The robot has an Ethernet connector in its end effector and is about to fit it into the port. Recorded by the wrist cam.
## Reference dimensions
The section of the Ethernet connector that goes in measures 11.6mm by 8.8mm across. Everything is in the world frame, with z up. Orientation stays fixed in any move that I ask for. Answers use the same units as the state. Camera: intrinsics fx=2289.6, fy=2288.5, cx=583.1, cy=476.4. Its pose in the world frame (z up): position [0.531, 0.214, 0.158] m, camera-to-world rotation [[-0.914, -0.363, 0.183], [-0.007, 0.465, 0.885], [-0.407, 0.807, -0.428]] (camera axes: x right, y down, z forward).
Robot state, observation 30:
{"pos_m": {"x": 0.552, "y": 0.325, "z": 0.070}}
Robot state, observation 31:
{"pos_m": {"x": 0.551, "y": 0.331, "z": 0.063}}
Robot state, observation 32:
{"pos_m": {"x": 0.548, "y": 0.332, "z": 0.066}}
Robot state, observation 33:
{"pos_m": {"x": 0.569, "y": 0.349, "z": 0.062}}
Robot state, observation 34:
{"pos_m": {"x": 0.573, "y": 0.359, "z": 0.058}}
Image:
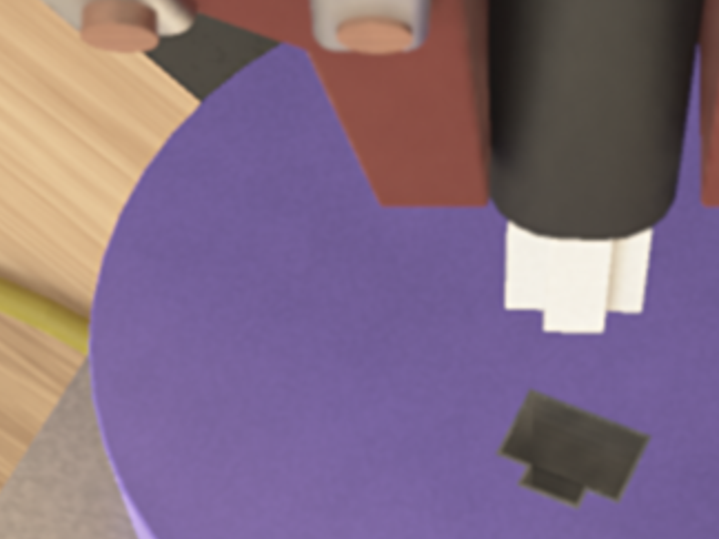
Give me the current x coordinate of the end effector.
0.573 m
